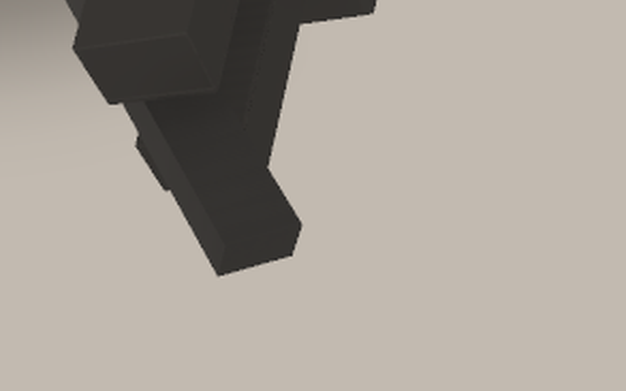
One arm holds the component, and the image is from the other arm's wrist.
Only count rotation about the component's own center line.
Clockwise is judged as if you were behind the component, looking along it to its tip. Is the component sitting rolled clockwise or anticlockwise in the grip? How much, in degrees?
Anticlockwise, 29°
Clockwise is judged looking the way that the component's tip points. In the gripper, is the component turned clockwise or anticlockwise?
Anticlockwise
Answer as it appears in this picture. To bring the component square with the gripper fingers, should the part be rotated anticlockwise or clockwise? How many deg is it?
Anticlockwise, 29°
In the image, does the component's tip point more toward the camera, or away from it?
Toward
